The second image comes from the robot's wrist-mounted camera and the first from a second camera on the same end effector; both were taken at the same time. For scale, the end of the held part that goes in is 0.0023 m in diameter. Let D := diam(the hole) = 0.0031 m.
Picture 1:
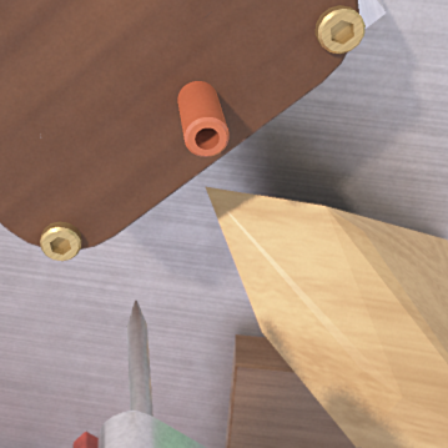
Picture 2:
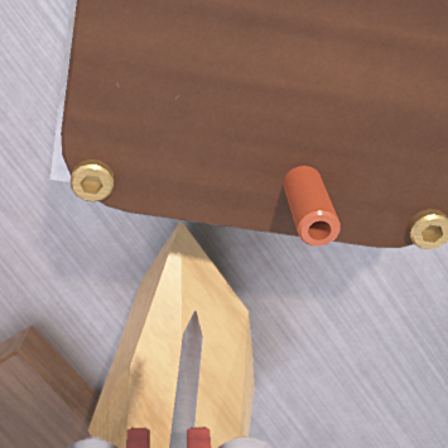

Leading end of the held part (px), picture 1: (135, 301)
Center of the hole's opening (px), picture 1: (207, 138)
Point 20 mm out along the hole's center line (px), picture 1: (229, 231)
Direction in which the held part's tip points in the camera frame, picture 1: [-0.03, -0.57, 0.82]
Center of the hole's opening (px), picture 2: (319, 230)
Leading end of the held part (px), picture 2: (195, 311)
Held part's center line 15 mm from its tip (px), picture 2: (182, 433)
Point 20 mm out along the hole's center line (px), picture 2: (359, 341)
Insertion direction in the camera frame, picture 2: [0.00, -0.41, 0.91]
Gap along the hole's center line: 13.0 mm
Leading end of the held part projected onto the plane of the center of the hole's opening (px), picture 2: (191, 244)
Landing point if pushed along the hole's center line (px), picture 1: (134, 235)

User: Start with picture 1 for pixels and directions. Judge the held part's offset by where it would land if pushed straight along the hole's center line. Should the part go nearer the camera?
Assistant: Yes

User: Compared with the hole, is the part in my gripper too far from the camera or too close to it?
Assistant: It's too far from the camera.

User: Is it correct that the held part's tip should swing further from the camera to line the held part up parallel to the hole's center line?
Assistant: Yes

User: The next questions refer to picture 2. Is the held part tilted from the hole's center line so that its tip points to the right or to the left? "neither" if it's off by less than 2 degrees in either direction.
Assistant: Right
